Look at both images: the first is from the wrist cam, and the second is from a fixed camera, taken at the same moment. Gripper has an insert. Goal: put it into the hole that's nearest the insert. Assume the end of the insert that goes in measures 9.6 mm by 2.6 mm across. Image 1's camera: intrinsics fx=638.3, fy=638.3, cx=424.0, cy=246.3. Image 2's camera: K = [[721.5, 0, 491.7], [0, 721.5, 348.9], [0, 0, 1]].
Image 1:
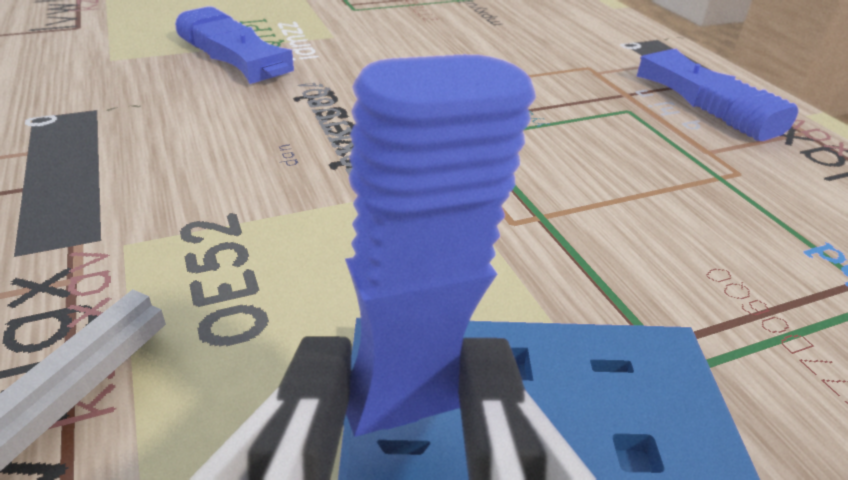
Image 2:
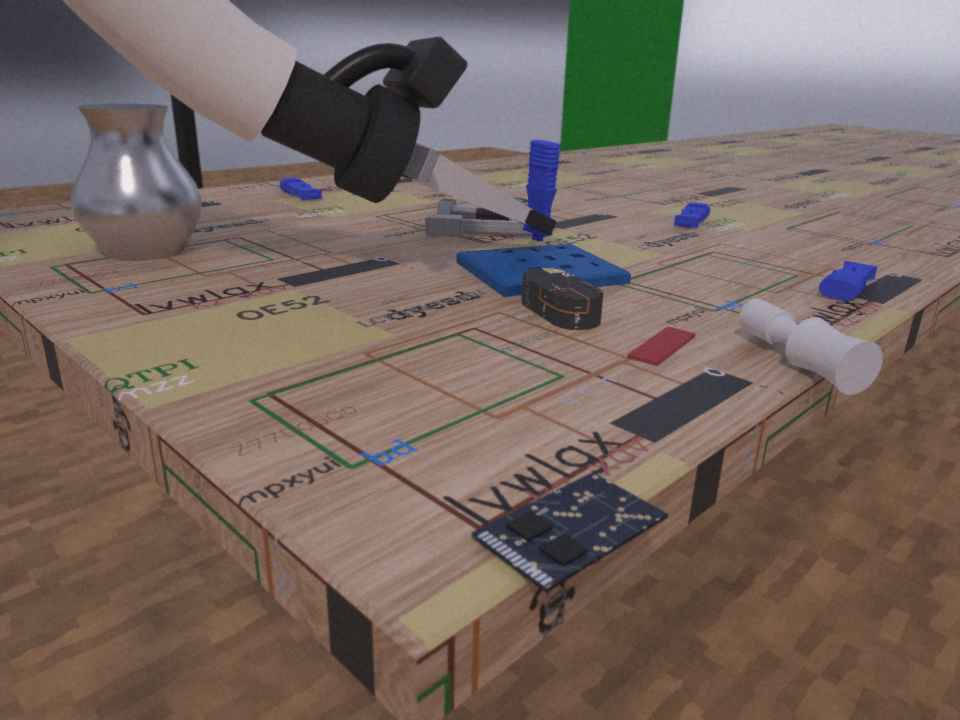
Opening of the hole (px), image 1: (403, 447)
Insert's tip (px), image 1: (400, 420)
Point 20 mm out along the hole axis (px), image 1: (406, 377)
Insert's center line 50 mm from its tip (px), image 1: (432, 191)
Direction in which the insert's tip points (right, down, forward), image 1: [-0.11, 0.78, 0.62]
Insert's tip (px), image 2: (536, 240)
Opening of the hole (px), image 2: (535, 249)
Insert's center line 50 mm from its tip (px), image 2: (543, 167)
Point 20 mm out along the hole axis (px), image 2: (536, 221)
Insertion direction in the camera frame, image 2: [-0.03, 0.92, 0.38]
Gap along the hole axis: 6.6 mm
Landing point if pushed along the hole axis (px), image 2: (536, 249)
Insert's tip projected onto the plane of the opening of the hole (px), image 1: (399, 441)

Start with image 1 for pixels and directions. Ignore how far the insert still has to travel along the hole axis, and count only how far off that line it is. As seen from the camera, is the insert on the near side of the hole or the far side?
far

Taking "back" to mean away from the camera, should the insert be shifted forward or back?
forward

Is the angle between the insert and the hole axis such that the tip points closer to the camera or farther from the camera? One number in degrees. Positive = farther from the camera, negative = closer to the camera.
-0.1

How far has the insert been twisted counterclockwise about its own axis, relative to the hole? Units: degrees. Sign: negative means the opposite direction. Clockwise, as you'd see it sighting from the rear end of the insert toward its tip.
+21.8

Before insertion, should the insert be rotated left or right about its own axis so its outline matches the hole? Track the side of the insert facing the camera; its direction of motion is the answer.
Left

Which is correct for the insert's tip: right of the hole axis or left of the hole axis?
Left

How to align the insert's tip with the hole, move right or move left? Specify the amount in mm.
Right, 0.8 mm

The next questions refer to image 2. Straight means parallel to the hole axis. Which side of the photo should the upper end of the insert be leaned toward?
The left.
